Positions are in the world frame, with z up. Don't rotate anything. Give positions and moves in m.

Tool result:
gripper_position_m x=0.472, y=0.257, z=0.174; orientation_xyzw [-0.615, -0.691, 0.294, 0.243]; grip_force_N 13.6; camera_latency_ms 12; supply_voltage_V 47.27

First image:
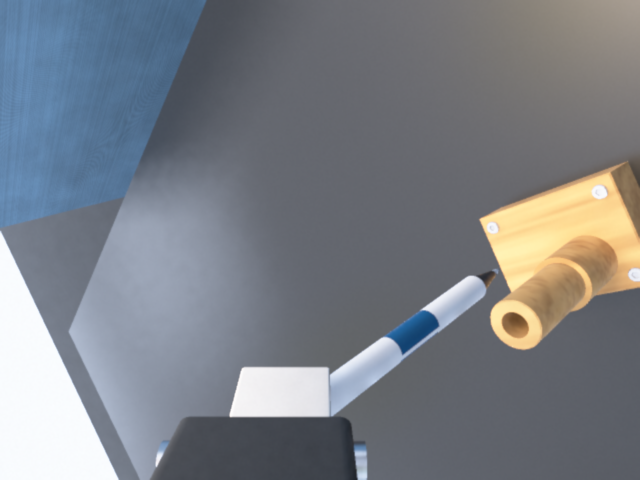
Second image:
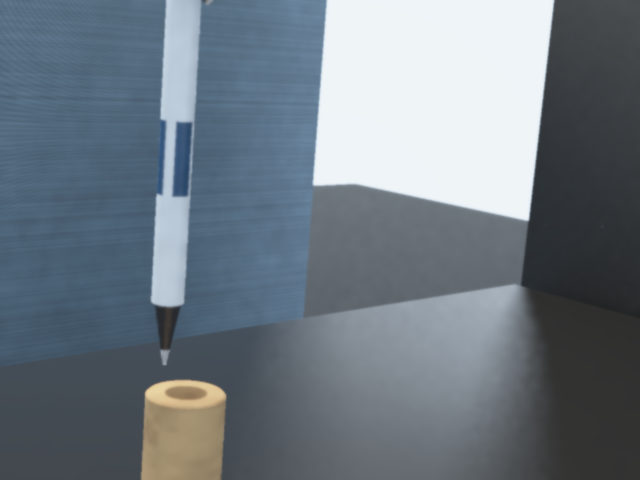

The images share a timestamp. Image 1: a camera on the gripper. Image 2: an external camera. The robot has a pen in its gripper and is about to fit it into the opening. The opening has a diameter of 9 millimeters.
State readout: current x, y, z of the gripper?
x=0.472, y=0.257, z=0.174
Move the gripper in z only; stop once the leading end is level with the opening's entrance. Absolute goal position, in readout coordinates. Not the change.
x=0.472, y=0.257, z=0.174
